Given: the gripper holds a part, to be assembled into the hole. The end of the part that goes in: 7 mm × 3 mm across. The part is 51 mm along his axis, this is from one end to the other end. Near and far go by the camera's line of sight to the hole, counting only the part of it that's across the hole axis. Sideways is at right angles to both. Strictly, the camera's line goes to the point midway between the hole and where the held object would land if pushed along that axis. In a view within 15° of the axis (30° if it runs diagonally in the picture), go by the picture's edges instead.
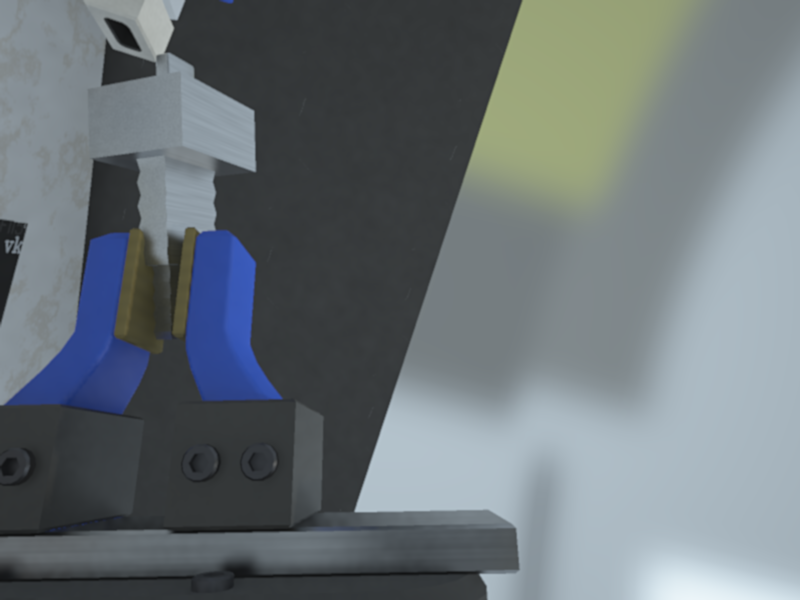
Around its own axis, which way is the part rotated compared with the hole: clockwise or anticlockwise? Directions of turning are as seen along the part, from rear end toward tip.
anticlockwise
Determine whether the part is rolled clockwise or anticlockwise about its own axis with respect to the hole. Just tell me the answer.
anticlockwise
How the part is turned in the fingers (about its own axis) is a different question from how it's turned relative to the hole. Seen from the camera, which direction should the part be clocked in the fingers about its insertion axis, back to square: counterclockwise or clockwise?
clockwise
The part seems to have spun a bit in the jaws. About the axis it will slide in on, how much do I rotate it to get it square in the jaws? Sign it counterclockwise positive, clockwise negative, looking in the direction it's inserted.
-18°
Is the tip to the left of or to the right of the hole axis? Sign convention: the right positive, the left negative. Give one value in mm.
9.0
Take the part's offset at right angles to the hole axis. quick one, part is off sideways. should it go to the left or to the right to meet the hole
to the left
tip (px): (175, 61)
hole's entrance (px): (123, 35)
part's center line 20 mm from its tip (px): (178, 170)
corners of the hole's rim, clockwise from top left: (103, 17), (126, 24), (141, 52), (120, 45)
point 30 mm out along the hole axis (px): (60, 186)
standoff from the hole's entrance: 1.3 mm
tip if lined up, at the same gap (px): (120, 41)
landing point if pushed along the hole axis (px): (177, 55)
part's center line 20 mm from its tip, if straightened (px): (136, 159)
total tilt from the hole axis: 20°
